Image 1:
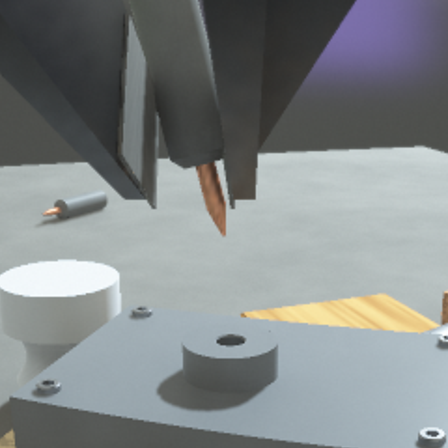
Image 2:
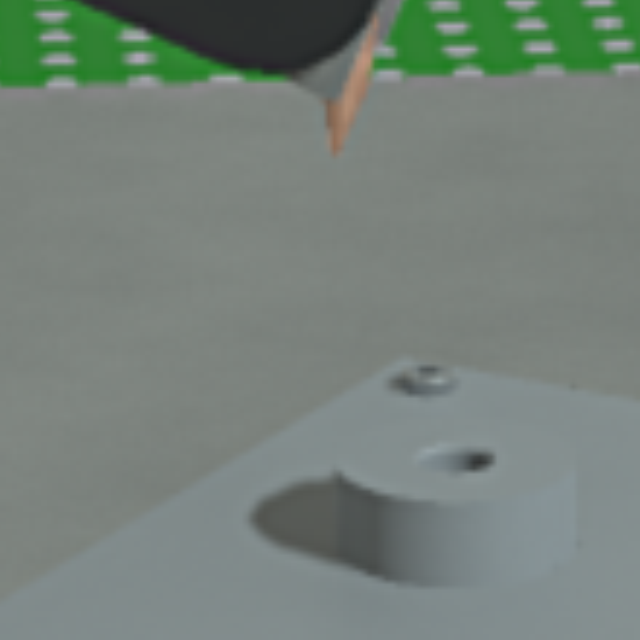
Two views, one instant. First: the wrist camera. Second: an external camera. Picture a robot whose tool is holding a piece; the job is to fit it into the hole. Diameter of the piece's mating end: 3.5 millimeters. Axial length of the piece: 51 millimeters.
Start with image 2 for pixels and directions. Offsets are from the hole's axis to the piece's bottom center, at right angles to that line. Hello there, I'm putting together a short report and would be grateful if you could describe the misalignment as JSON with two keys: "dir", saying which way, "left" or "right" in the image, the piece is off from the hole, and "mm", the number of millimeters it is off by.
{"dir": "left", "mm": 9.0}
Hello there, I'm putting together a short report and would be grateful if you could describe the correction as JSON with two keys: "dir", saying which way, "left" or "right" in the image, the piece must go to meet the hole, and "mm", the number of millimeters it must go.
{"dir": "right", "mm": 9.0}
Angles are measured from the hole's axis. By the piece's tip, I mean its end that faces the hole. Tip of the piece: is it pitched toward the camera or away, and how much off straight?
Toward, 13°
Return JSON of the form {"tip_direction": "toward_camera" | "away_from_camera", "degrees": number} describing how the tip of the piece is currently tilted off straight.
{"tip_direction": "toward_camera", "degrees": 13}
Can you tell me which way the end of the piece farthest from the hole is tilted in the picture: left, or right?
Right
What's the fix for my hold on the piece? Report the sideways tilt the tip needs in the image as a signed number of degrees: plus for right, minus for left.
9°
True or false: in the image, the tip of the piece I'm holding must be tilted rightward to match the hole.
True
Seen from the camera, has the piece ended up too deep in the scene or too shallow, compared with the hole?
Too deep
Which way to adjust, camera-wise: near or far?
Near.
